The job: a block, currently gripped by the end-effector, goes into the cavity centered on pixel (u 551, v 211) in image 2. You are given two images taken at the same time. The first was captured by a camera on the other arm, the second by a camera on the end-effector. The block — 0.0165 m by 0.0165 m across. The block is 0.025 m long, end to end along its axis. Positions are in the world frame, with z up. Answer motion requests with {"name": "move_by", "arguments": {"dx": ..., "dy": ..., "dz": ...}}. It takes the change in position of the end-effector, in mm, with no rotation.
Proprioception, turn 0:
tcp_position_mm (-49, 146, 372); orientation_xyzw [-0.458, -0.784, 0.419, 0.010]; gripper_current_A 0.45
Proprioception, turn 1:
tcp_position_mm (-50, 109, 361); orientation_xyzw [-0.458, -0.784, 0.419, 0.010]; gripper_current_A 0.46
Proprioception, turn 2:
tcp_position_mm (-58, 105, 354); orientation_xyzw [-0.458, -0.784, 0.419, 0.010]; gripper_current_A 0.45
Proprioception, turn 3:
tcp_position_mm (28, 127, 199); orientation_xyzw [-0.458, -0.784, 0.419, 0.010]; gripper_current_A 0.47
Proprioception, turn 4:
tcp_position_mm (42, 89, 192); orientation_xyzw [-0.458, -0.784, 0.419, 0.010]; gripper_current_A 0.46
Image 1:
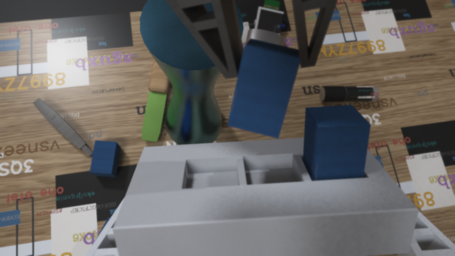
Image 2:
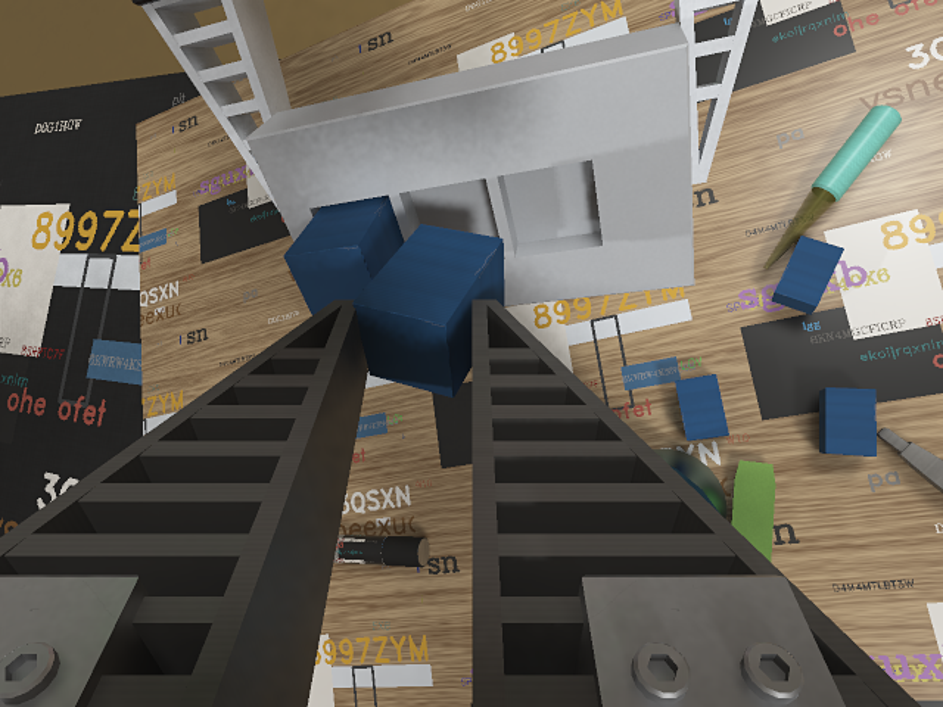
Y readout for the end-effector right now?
89
